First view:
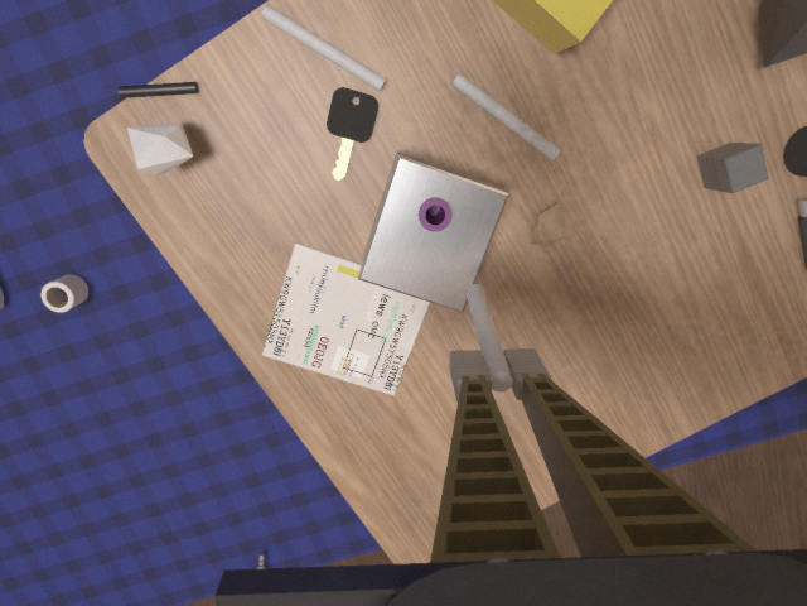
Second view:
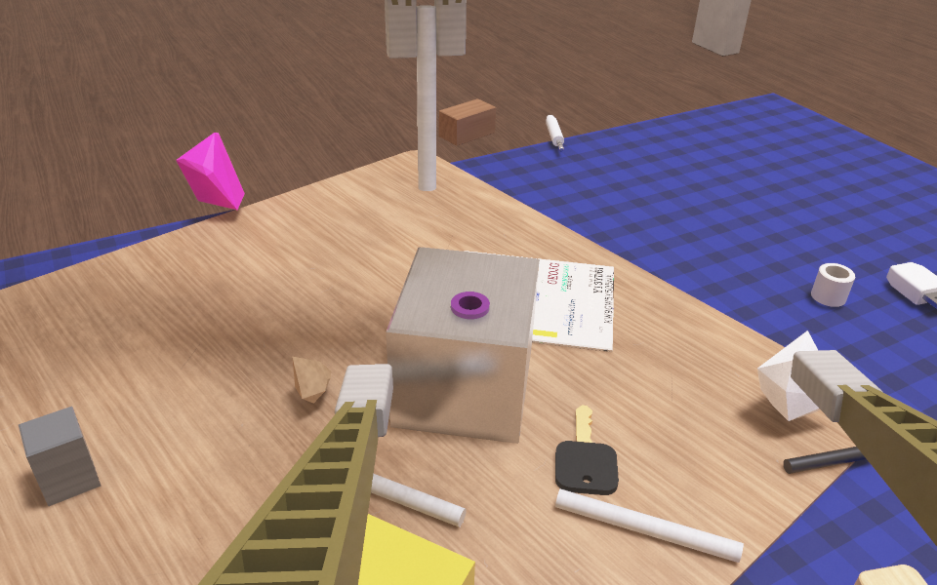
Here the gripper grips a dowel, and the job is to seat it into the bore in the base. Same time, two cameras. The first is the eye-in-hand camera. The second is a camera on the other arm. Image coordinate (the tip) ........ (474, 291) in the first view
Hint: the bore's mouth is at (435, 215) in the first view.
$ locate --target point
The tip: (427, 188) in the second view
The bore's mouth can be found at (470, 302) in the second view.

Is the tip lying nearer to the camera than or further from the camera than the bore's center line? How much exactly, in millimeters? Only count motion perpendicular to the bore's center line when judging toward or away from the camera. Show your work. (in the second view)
Tip at (427, 188), bore at (470, 302)
Gap along the axis ≈ 39.5 mm
Pushed straight in, it lands at (427, 269)
Its miss has a component of 32.5 px further from the camera
Scale that way ≈ 1.38 px/mm
Offset = 32.5 / 1.38 = 23.6 mm
So: 23.6 mm further

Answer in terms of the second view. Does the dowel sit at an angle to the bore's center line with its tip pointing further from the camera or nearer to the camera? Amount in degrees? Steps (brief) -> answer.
Tip at (427, 188)
50 mm back along its center line: (426, 60)
If it were straight, that would be at (426, 65)
The difference has a component of 6.3 px further from the camera
At about 0.95 px/mm, that's 6.3 / 0.95 = 6.6 mm
Its back end leans asin(6.6 / 50) = 8° that way, so its tip points nearer to the camera
So: 8° nearer

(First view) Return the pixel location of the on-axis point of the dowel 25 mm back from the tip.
(482, 318)

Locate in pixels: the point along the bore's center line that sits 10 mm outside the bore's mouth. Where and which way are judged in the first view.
(437, 218)

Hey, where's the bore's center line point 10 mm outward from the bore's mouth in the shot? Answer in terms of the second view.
(470, 282)

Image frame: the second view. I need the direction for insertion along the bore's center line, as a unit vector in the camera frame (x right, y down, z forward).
[-0.02, 0.81, 0.58]

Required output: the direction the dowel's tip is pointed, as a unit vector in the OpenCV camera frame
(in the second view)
[-0.02, 0.88, 0.47]

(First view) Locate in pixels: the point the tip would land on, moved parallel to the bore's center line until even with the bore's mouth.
(462, 268)

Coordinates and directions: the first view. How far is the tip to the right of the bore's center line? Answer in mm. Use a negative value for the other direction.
13.8

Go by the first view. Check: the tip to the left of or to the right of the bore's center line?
right
